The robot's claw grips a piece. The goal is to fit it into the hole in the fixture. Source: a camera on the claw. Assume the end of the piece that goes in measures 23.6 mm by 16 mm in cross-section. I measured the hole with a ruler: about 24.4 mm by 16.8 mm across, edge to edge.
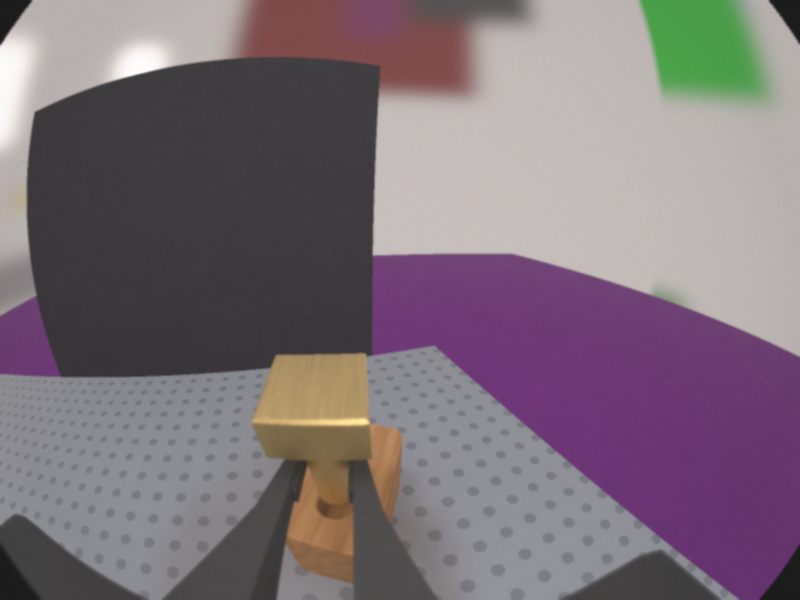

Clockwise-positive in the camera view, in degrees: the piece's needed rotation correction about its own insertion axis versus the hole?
17°
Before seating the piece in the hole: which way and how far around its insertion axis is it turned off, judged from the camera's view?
counterclockwise 17°
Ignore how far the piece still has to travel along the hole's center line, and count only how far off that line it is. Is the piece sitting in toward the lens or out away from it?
out
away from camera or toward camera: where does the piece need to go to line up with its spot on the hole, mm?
toward camera, 1.0 mm
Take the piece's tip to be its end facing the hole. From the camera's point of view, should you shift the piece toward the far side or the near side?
The near side
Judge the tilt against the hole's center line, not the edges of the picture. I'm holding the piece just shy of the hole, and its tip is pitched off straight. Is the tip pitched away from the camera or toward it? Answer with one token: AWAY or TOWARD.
AWAY
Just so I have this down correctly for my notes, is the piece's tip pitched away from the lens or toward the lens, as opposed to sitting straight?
Away
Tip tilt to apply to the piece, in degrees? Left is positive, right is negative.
+3°
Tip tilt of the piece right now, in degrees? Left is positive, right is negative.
-3°
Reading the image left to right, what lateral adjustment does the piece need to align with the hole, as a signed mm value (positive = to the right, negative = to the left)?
-0.9 mm
